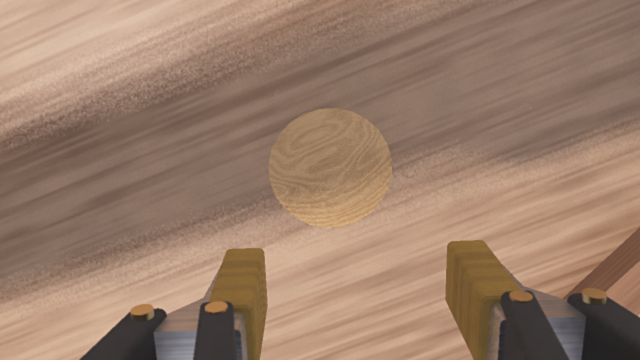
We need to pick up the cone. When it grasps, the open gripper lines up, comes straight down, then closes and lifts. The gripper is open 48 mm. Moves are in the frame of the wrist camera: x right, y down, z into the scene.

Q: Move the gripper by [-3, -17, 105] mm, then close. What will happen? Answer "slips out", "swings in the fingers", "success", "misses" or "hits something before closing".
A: slips out

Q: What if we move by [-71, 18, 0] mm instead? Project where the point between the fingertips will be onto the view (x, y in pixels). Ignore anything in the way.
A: [92, 341]

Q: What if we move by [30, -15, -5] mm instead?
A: [473, 219]

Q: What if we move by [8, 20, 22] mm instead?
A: [376, 329]

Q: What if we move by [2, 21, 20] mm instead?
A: [359, 335]
